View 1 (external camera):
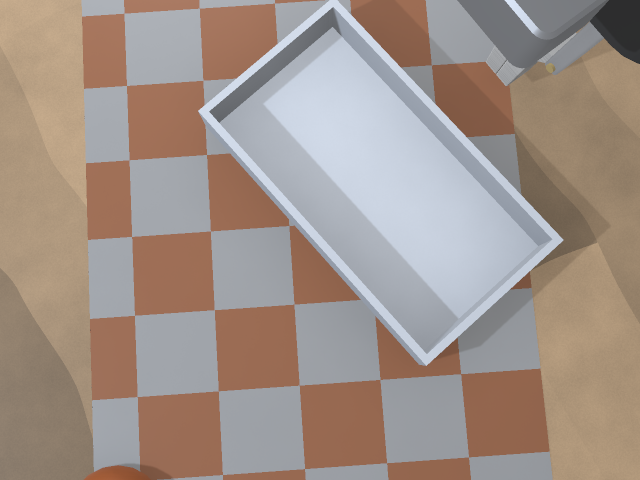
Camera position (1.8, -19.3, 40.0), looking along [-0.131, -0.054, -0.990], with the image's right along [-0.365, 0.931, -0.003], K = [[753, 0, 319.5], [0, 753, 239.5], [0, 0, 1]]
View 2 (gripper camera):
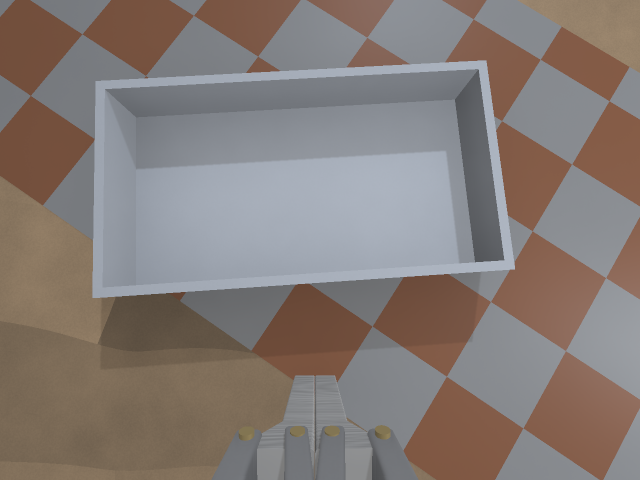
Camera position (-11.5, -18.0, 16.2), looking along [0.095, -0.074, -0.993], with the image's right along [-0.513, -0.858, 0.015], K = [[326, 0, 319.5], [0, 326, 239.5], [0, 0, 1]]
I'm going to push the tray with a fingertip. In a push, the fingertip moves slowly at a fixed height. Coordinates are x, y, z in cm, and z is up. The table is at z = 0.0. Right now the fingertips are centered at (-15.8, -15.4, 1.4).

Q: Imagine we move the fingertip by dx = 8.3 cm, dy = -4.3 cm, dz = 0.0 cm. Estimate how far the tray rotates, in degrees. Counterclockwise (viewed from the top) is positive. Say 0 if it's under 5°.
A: 0
